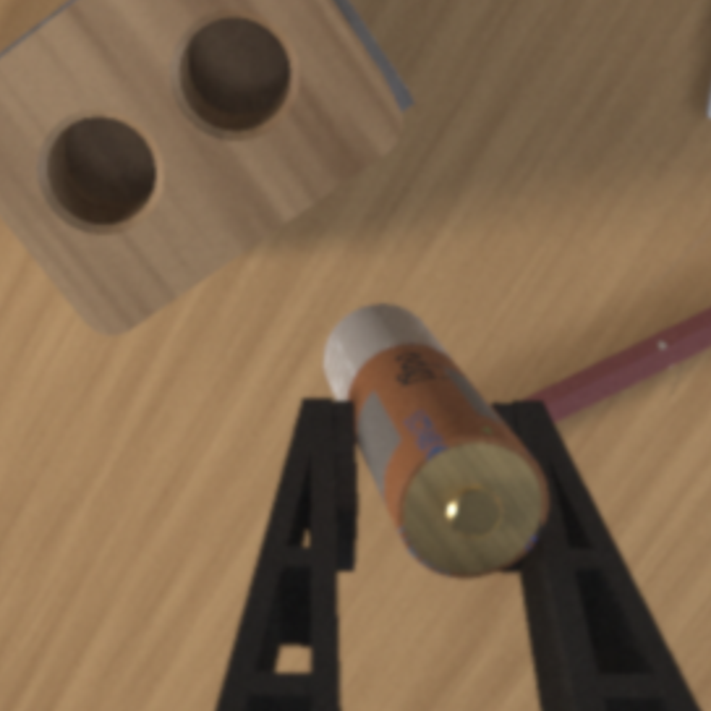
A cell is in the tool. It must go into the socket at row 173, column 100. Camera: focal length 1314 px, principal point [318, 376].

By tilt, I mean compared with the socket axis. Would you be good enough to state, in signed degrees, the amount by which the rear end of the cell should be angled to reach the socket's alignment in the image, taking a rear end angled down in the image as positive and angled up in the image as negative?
+2.8°
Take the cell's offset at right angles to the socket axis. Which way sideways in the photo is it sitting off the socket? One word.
right
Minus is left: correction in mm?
-38.4 mm
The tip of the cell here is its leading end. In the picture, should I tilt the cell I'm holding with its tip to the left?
No
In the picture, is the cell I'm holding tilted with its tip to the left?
Yes
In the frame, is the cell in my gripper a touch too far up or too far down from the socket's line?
down
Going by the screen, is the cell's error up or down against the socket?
The error is down on the screen.
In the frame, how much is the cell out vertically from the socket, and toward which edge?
18.2 mm, toward the bottom edge
